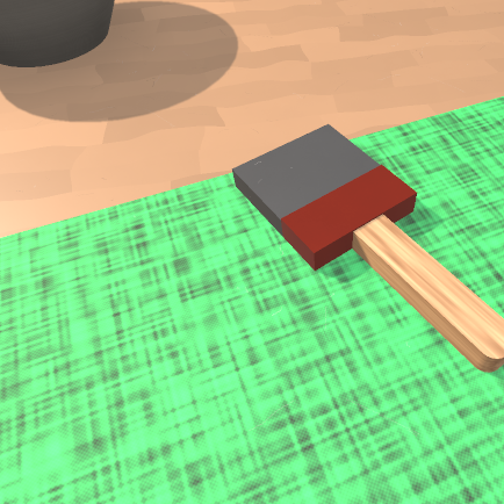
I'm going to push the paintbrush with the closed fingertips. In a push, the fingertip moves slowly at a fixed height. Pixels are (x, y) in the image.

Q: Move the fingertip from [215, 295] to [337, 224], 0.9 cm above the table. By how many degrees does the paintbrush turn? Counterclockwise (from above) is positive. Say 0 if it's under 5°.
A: 0
